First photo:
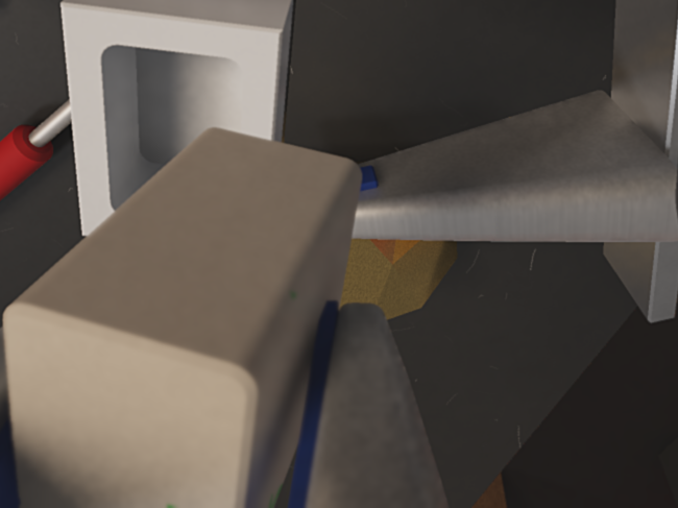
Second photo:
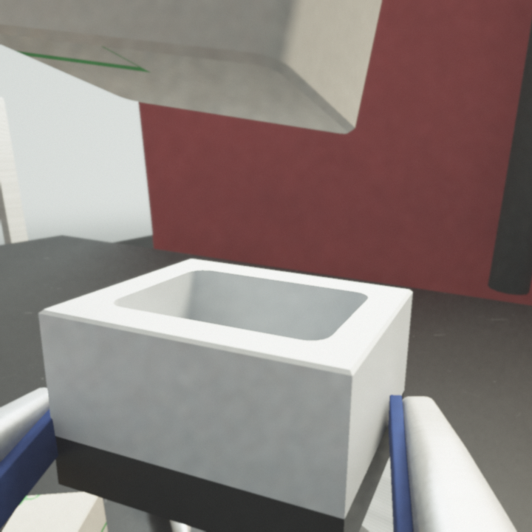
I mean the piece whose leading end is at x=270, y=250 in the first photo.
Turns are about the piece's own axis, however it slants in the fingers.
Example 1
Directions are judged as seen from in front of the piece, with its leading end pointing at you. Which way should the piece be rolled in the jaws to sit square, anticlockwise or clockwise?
Clockwise
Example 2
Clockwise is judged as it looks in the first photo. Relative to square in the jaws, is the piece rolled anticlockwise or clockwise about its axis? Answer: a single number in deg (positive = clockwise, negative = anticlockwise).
10
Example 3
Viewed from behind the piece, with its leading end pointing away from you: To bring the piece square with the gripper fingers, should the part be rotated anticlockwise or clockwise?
Anticlockwise
